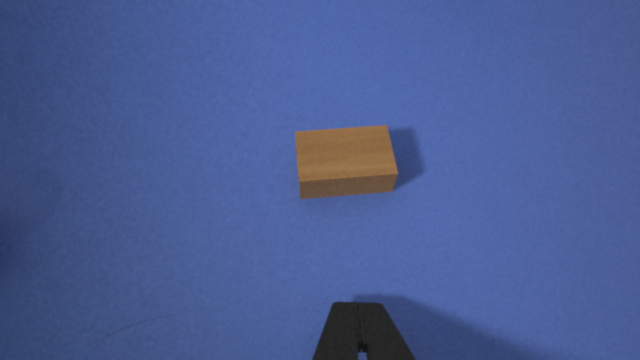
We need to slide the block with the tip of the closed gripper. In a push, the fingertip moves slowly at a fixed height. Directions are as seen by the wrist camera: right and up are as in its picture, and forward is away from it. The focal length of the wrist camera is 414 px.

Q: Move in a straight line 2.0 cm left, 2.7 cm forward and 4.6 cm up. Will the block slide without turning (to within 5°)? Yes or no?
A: No

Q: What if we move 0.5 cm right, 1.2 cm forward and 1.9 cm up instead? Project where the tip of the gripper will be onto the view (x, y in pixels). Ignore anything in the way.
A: (368, 247)

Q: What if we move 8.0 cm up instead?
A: (356, 77)
